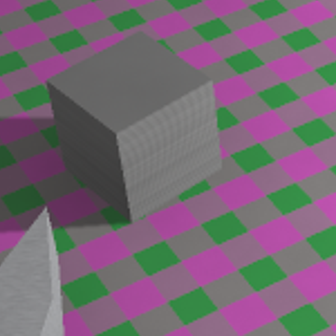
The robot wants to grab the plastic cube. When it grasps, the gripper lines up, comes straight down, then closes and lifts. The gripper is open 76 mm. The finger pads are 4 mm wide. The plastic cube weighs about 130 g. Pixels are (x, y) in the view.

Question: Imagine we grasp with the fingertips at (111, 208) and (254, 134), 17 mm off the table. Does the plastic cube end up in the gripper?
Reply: No
